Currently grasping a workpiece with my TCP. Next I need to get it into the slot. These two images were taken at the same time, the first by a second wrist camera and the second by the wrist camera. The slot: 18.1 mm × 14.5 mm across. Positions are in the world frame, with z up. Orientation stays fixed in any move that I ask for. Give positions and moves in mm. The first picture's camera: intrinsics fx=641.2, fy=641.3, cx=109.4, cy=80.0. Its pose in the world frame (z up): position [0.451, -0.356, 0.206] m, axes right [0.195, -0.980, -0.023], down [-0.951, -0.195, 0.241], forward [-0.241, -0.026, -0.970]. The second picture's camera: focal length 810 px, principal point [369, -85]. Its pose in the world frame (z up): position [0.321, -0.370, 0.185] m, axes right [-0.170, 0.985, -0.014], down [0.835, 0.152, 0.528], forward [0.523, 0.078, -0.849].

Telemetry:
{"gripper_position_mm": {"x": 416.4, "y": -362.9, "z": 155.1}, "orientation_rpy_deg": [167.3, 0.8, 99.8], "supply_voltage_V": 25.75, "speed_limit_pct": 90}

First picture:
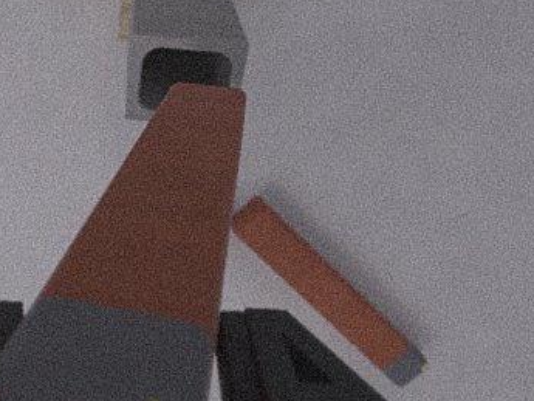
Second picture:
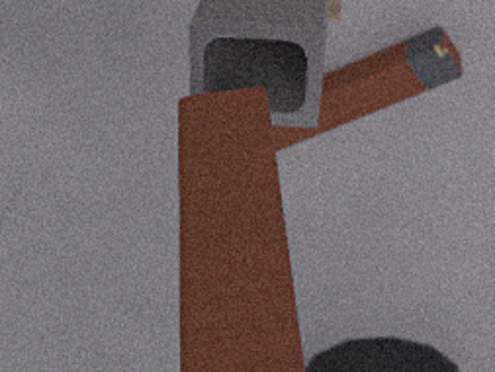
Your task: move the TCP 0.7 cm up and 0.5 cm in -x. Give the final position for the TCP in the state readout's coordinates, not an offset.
{"x": 411.4, "y": -362.9, "z": 162.1}
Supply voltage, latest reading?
25.75 V
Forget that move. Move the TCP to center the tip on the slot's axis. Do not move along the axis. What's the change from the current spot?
{"x": -0.3, "y": 3.4, "z": 0.0}
